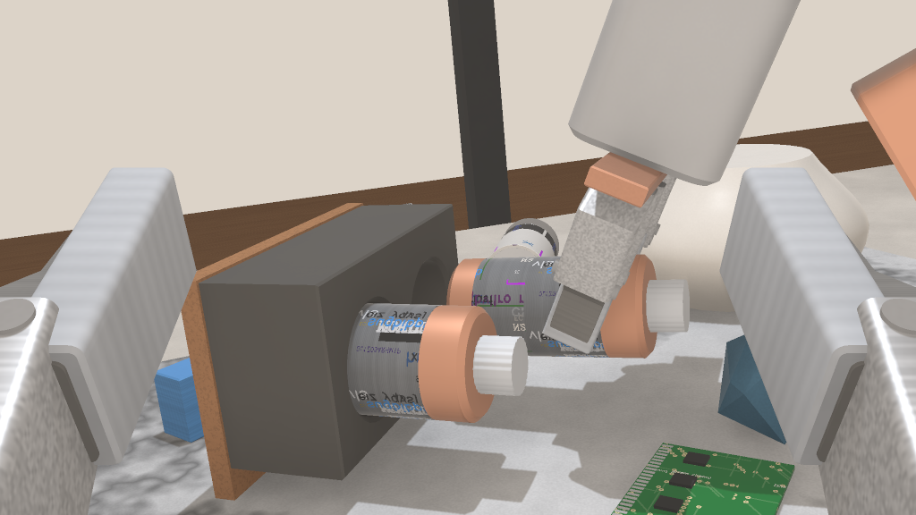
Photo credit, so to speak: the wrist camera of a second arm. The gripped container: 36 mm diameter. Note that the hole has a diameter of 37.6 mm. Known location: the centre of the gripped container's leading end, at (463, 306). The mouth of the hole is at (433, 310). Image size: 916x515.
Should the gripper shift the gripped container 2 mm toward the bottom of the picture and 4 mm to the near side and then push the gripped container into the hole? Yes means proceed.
Yes. It's already straight, so go ahead.
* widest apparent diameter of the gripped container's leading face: 85 px
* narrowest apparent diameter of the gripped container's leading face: 32 px
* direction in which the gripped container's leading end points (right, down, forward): [-0.92, 0.02, 0.38]
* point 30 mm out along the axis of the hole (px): (509, 312)
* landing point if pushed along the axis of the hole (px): (437, 305)
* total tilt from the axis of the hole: 2°
